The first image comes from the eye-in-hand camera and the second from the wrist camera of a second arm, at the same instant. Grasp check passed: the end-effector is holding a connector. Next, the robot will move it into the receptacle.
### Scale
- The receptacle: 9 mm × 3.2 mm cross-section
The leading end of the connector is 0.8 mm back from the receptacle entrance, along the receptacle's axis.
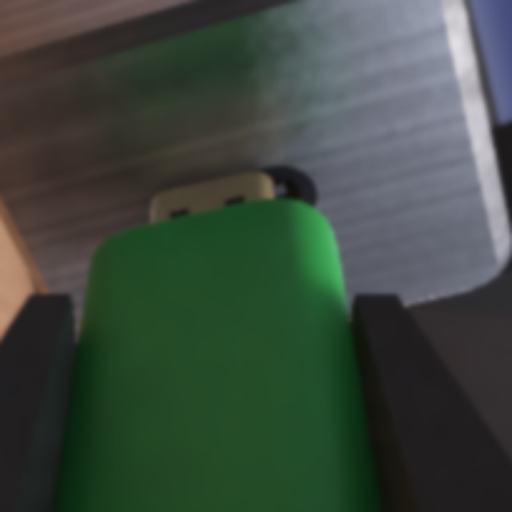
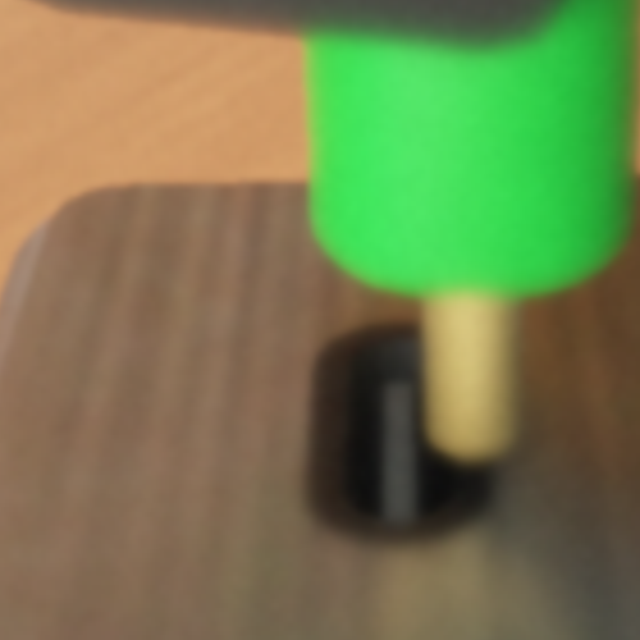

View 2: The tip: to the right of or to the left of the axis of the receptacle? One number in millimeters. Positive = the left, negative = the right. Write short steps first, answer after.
Tip at (473, 376), receptacle at (399, 425)
Gap along the axis ≈ 0.8 mm
Pushed straight in, it lands at (473, 398)
Its miss has a component of 75.0 px to the right
Scale that way ≈ 34.77 px/mm
Offset = 75.0 / 34.77 = 2.2 mm
So: -2.2
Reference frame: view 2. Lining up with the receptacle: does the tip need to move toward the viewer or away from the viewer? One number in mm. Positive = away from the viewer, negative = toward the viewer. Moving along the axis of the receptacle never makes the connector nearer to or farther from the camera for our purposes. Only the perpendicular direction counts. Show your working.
View 2: tip at (473, 376), receptacle at (399, 425)
View 1: tip at (211, 194), receptacle at (238, 207)
Let g be the gap along the axis, d the offset away from view 2's camera, and s the offset to the right in view 2
s ≈ 2.2 mm
In view 2 it looks 1.3 mm out along the axis: 0.82 g + 0.58 d - 0.01 s = 1.3
In view 1 it looks -1.8 mm across the axis (right is positive): -0.97 d - 0.24 s = -1.8
Solving: g = 0.7 mm, d = 1.3 mm
So: -1.3
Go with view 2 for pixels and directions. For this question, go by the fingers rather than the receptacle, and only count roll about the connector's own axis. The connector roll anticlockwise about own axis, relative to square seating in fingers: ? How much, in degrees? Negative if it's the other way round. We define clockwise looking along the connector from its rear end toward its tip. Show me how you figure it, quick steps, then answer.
Across its tip, its midline runs from (430, 376) to (517, 377)
Square in the fingers, that would run from (432, 370) to (515, 383)
So it's rolled about 15° anticlockwise
So: 15
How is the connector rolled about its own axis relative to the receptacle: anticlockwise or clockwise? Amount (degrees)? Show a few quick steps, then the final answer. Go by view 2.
Across its tip, its midline runs from (430, 376) to (517, 377)
Matched to the receptacle, that would run from (430, 377) to (517, 376)
So it's rolled about 2° clockwise
So: 2 deg clockwise
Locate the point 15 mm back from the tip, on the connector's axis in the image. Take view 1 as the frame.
(213, 352)
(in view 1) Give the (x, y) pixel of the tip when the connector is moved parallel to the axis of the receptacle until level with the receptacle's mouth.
(211, 187)
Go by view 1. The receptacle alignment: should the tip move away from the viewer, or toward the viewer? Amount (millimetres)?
1.7 mm away
